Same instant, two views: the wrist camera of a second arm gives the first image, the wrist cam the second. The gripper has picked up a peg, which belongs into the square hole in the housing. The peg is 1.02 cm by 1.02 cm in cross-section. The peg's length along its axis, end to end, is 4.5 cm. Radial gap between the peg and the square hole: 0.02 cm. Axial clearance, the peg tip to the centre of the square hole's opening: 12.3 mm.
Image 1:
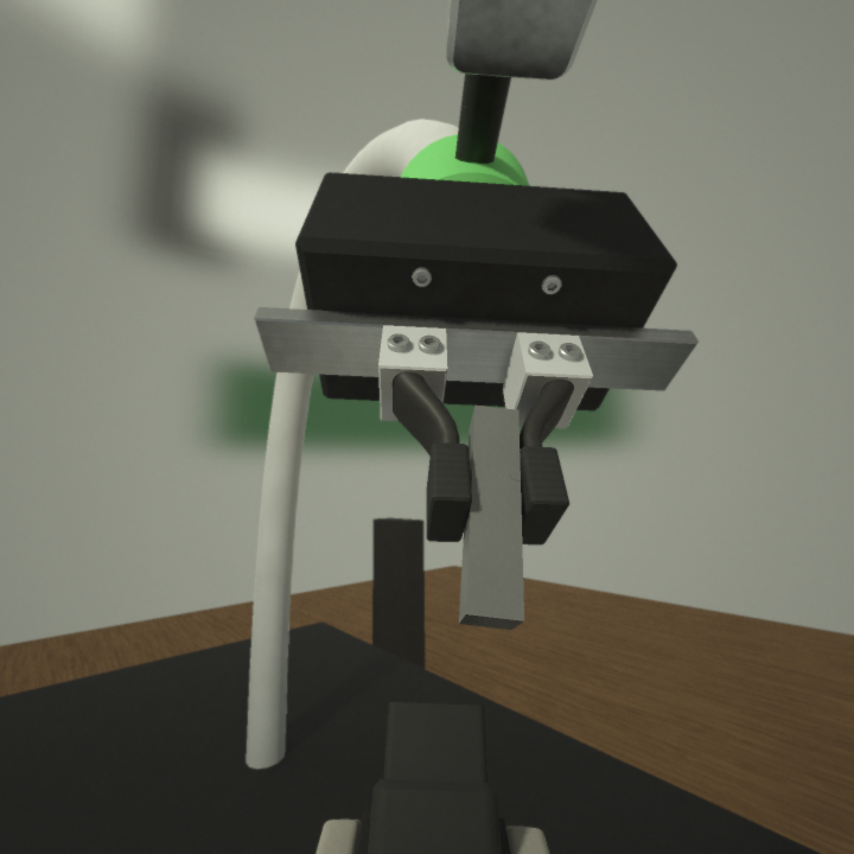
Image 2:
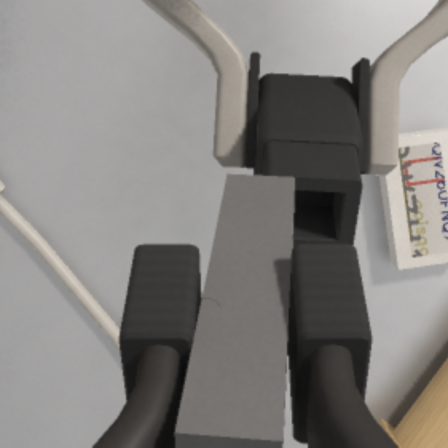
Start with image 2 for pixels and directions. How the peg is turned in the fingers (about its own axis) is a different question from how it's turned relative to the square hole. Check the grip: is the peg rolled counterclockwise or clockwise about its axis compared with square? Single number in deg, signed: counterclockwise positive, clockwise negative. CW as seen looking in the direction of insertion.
0

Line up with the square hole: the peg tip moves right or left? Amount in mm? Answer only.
right, 8 mm

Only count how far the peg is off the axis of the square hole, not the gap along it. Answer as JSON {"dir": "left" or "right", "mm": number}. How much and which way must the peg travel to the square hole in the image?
{"dir": "right", "mm": 8}

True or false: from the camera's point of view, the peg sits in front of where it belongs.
True

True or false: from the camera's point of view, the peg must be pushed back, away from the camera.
True

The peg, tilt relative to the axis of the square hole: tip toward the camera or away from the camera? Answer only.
away

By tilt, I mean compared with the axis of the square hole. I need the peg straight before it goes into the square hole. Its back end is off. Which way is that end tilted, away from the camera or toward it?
Toward the camera.

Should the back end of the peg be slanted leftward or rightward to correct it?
It should be slanted rightward.
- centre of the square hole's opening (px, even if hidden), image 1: [435, 709]
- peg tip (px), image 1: [489, 622]
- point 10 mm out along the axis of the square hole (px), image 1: [436, 649]
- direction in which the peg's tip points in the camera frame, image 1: [-0.10, 0.83, -0.56]
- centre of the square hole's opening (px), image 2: [310, 216]
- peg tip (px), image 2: [260, 204]
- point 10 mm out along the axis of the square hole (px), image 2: [313, 257]
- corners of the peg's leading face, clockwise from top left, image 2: [227, 173], [295, 177], [292, 233], [227, 230]
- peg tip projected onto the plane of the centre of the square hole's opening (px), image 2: [260, 155]
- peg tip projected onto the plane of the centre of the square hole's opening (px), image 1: [494, 702]
